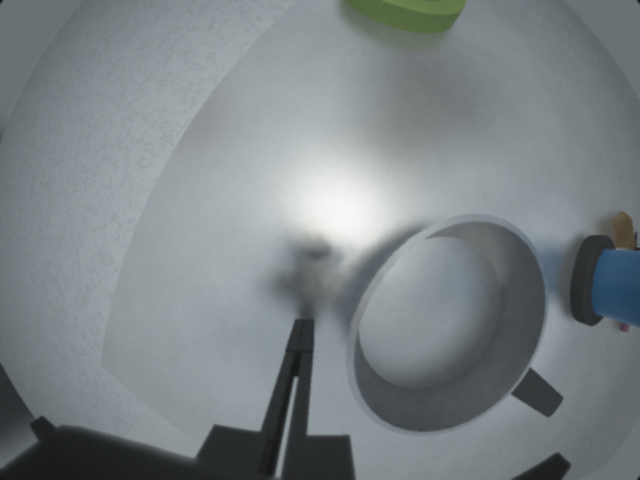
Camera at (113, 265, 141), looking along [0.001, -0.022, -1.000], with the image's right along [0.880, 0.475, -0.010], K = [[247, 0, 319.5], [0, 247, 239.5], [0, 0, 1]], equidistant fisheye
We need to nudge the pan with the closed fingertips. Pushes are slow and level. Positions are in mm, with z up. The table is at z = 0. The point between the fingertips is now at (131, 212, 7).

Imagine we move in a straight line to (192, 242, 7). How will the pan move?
It slides along with almost no turn.

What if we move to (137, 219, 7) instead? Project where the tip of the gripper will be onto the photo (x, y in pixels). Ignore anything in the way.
(319, 325)

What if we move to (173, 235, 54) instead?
(413, 367)

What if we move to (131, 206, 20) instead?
(297, 348)

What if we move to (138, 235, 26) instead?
(337, 314)
